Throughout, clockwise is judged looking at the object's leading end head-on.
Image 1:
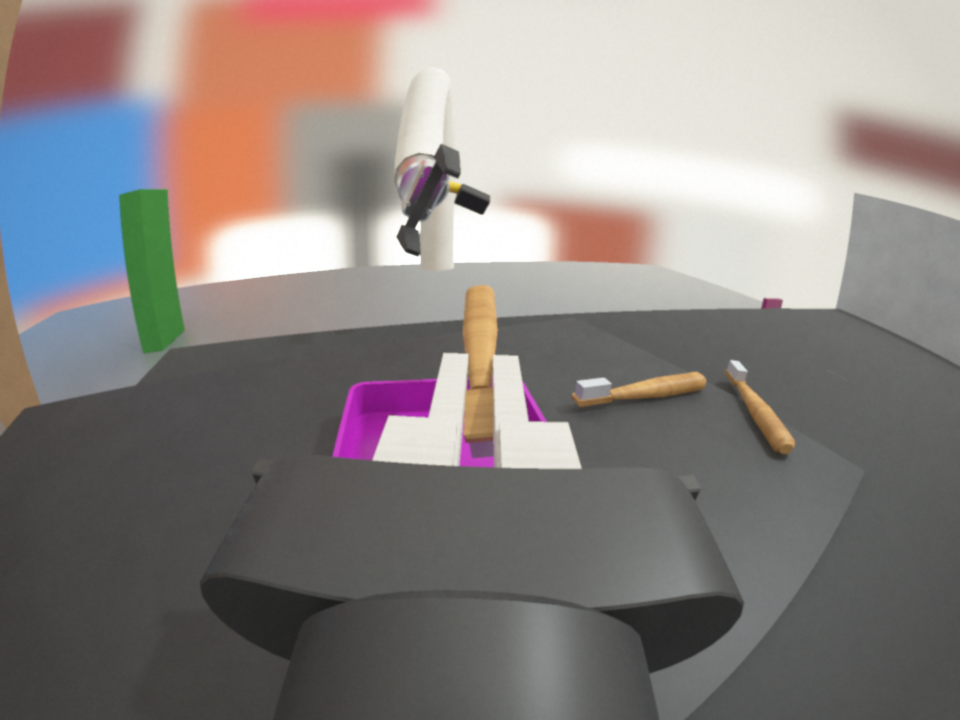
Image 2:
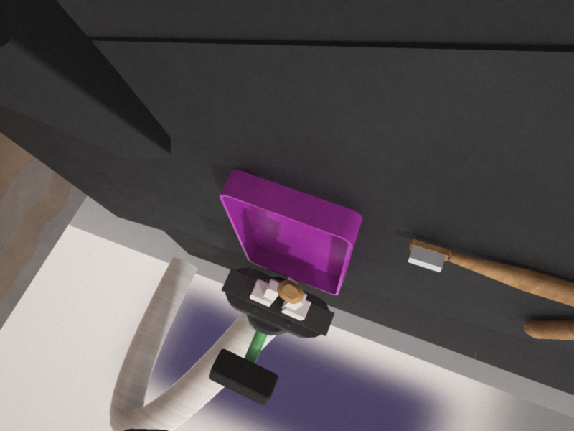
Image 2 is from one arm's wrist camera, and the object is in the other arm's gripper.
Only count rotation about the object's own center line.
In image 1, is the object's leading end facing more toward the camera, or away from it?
Away
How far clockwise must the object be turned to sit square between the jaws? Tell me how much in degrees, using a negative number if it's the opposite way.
-9
